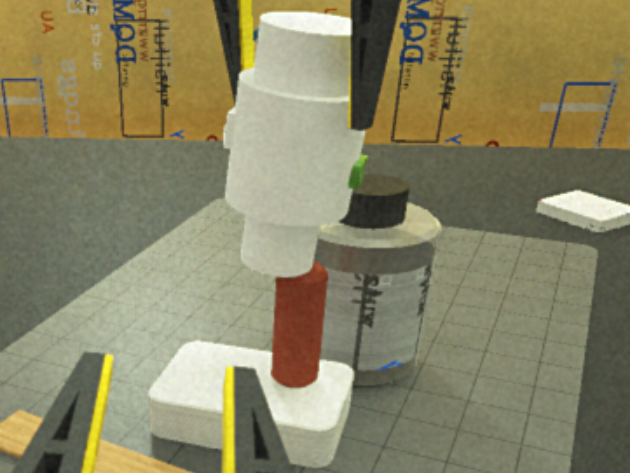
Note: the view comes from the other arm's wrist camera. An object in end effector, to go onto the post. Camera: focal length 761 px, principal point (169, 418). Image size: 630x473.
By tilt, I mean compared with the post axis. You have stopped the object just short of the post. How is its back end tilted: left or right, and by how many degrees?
Right, 6°
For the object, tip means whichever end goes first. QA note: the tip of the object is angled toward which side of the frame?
Left
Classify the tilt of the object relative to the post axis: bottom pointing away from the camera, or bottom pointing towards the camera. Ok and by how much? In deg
3° away
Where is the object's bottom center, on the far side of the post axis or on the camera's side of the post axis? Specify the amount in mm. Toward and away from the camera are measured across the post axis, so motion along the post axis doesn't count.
1 mm to the far side
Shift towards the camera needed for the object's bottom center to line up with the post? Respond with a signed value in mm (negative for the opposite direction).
1
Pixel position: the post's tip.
(302, 266)
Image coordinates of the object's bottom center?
(276, 261)
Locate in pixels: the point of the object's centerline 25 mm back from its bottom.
(288, 185)
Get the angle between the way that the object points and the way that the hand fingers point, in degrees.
10
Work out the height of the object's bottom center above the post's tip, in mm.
1
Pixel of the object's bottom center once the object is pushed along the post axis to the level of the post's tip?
(275, 265)
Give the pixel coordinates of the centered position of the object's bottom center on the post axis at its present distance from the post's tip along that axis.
(302, 262)
